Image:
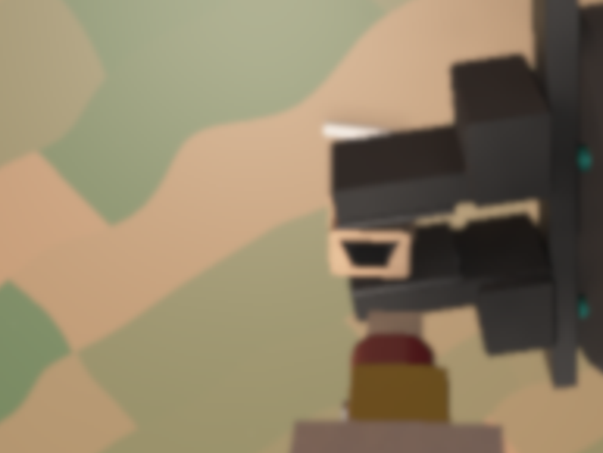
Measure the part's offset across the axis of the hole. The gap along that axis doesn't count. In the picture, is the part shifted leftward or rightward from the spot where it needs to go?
It's shifted rightward.

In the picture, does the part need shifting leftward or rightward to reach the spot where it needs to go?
It needs shifting leftward.

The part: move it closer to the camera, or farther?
Closer

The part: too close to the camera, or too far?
Too far
